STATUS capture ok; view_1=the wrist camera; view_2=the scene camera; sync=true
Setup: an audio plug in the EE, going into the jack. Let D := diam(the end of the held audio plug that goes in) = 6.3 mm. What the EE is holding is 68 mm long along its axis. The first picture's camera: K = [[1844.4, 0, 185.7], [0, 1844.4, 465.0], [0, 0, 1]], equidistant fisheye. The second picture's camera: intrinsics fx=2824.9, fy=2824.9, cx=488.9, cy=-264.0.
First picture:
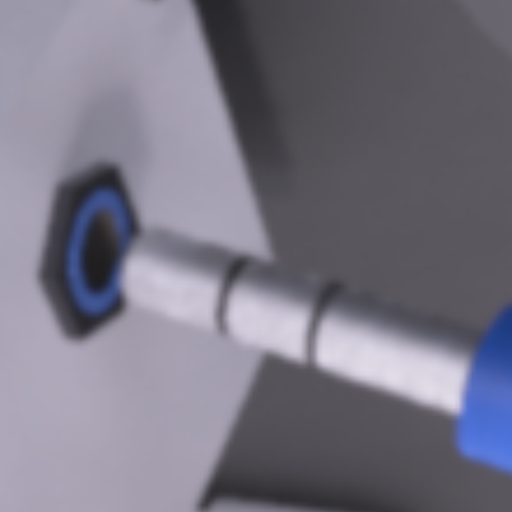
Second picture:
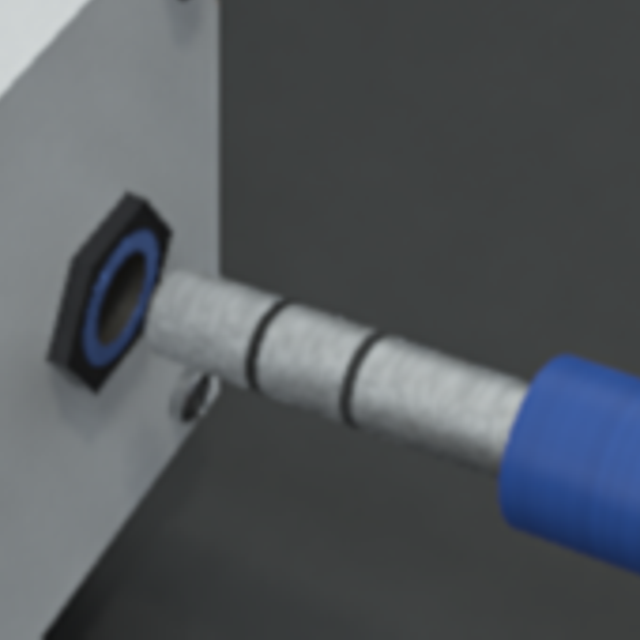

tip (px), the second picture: (163, 307)
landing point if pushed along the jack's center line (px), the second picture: (121, 291)
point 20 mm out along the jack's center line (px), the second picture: (379, 398)
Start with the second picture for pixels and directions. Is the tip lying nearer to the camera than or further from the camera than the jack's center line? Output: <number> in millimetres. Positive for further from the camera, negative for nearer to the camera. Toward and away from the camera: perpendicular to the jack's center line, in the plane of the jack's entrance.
-0.5
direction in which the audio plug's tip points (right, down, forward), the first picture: [-0.86, -0.32, 0.40]
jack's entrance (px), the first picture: (100, 251)
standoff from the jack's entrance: 3.4 mm
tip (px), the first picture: (135, 261)
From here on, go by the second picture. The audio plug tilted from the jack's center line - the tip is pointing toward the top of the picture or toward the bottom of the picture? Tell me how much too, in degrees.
down, 1 degree
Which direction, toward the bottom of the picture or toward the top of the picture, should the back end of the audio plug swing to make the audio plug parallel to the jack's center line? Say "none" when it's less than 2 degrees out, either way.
none
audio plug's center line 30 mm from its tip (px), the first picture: (491, 379)
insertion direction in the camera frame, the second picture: [-0.91, -0.28, 0.32]
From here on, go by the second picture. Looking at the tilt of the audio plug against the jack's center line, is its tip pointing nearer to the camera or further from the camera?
further
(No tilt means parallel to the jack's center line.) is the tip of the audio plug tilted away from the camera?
yes
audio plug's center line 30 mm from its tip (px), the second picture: (543, 441)
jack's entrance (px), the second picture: (121, 297)
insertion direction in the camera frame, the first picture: [-0.90, -0.15, 0.40]
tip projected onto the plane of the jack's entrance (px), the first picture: (97, 257)
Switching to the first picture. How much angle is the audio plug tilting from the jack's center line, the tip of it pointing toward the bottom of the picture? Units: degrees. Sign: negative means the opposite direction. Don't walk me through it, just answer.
-10
